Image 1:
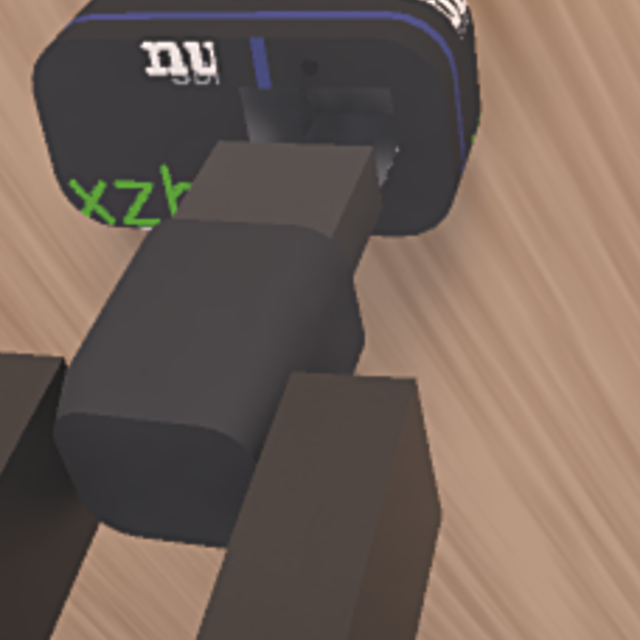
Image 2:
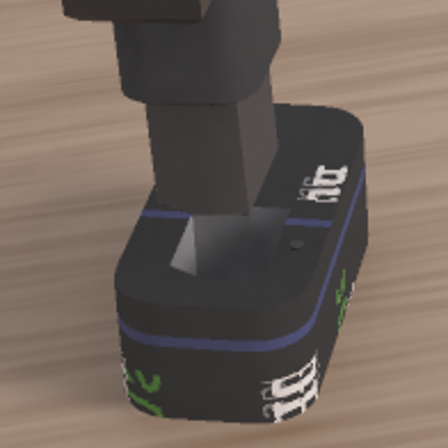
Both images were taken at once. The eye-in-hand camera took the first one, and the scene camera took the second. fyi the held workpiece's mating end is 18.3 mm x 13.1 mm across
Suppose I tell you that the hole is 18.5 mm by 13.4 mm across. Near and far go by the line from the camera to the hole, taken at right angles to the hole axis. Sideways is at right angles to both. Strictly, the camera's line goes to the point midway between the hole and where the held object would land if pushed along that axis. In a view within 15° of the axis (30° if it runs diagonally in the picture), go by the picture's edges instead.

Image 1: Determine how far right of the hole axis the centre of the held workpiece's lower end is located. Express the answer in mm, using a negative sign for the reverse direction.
+1.1
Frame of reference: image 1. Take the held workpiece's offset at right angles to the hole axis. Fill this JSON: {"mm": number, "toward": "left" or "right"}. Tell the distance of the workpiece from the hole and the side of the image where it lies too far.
{"mm": 1.1, "toward": "right"}
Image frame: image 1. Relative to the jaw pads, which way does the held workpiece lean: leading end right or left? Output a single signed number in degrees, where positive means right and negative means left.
+2.0
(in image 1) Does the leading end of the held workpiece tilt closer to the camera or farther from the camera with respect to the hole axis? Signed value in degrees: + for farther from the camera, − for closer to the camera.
-3.4
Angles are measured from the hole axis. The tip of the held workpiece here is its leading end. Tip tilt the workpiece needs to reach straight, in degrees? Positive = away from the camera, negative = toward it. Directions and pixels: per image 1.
+3.4°
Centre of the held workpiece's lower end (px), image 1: [304, 191]
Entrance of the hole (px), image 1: [321, 138]
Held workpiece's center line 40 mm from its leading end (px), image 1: [180, 451]
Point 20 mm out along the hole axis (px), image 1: [272, 235]
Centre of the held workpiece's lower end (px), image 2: [216, 181]
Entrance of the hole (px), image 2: [228, 242]
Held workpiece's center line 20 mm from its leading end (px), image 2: [200, 49]
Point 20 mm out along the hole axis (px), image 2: [219, 116]
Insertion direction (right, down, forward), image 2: [0.00, 0.87, 0.49]
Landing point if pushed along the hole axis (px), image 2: [221, 244]
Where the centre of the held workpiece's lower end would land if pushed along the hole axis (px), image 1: [328, 144]
